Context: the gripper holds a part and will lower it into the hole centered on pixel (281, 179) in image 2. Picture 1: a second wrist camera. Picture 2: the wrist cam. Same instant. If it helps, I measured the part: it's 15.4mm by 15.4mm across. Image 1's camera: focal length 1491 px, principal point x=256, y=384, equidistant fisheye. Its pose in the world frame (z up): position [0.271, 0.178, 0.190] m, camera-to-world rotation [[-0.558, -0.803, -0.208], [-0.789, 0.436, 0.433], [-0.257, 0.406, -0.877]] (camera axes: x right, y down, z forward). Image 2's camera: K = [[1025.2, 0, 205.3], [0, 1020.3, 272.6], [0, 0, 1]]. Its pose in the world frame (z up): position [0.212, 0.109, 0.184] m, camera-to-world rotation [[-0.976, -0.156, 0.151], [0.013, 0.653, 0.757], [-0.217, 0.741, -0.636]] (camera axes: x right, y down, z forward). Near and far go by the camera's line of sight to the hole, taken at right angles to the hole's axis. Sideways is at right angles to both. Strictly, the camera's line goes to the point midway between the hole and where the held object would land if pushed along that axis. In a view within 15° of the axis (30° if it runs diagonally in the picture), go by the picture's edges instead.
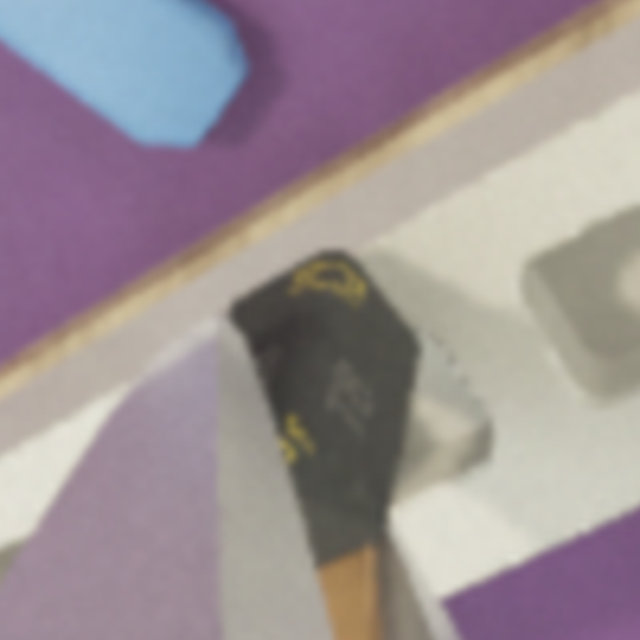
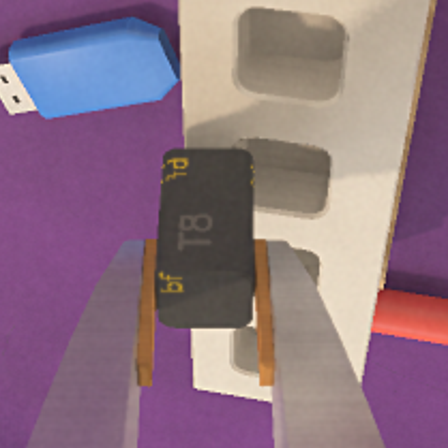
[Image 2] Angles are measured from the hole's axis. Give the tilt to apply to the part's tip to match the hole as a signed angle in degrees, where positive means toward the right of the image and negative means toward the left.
+11°
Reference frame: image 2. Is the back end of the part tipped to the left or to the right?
right
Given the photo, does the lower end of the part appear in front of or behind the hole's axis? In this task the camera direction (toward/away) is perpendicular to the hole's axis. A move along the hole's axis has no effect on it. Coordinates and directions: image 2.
Behind
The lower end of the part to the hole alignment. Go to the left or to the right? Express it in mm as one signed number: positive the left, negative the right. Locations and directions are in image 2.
-12
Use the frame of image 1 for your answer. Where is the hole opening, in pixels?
x=397, y=423
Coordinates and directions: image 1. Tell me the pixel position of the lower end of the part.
x=324, y=330
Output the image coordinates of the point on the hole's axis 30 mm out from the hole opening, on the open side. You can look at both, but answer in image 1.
x=334, y=577
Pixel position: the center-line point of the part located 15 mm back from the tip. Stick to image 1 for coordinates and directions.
x=297, y=422
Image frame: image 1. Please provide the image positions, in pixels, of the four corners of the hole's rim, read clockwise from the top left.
x=287, y=393, x=421, y=320, x=508, y=453, x=374, y=519
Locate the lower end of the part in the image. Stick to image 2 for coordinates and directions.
x=208, y=177
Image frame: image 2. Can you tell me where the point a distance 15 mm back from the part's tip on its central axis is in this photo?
x=206, y=243
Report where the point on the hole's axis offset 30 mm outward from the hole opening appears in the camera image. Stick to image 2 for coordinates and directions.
x=248, y=311
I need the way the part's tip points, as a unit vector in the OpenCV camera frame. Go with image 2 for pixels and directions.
[0.03, -0.80, 0.60]
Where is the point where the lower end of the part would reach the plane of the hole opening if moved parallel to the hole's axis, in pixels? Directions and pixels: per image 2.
x=211, y=169
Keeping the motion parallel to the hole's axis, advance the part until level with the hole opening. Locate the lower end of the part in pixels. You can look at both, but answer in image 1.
x=328, y=323
